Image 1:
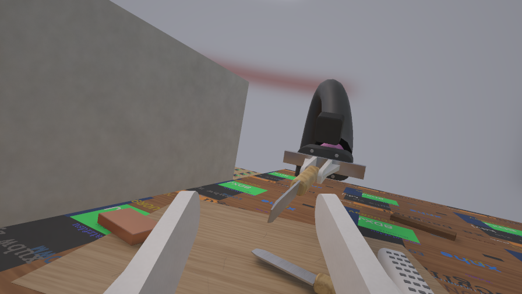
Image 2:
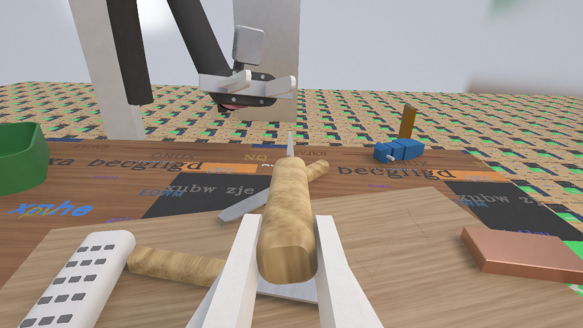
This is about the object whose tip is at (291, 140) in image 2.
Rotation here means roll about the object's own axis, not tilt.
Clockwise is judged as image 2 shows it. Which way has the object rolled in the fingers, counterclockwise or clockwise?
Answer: counterclockwise
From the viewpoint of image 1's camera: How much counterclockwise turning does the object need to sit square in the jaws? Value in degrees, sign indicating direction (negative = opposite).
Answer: 7.9
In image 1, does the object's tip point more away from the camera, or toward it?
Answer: toward
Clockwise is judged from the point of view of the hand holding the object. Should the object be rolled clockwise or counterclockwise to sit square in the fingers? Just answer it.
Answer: clockwise
